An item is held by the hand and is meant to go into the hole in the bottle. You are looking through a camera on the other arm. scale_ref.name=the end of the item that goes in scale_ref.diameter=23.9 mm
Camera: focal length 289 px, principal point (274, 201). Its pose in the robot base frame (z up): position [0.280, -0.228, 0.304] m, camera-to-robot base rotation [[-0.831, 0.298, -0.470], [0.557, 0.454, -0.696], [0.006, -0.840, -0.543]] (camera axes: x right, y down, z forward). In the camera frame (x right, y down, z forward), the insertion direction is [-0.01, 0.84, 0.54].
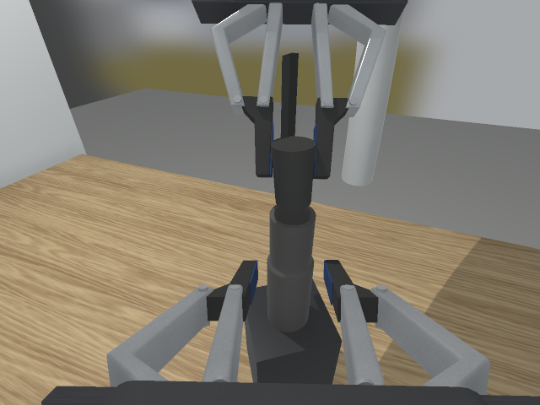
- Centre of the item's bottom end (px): (293, 200)
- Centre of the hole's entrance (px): (292, 213)
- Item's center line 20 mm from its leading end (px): (293, 172)
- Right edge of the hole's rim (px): (311, 214)
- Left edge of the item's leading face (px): (275, 200)
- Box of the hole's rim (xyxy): [274, 203, 311, 225]
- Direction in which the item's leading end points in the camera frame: [0.04, 0.86, 0.51]
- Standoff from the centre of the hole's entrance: 10 mm
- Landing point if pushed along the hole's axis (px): (292, 213)
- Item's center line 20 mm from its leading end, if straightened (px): (294, 172)

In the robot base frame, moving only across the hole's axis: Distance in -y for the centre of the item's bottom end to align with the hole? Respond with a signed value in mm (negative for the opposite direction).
0

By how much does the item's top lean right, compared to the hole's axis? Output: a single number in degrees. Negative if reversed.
-3

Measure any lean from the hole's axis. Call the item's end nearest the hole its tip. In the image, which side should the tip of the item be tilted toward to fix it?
Left

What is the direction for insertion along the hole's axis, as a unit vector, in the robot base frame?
[0.00, 0.00, -1.00]

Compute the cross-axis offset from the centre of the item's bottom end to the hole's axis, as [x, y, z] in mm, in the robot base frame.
[0.0, 0.0, 0.0]

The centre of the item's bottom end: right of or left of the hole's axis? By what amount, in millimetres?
0 mm

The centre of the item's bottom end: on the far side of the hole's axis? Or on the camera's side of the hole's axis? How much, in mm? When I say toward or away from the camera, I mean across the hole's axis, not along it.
0 mm
